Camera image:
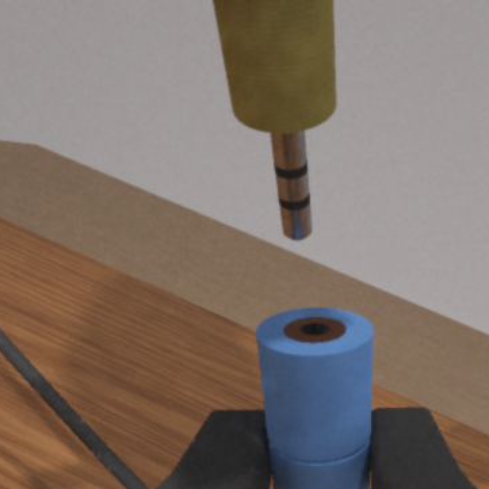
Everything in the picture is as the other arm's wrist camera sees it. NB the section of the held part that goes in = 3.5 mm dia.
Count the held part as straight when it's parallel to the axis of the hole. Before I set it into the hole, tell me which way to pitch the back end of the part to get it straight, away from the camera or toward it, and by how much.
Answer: Away from the camera by 21°
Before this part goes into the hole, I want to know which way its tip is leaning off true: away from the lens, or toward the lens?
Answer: Away from the lens
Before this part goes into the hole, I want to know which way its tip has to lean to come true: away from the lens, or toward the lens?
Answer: Toward the lens
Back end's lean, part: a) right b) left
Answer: b
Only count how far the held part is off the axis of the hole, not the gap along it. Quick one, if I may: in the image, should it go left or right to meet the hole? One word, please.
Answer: right
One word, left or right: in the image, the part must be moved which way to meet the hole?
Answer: right
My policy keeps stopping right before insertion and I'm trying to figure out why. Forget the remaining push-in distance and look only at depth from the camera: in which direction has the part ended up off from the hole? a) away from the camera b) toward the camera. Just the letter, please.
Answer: a
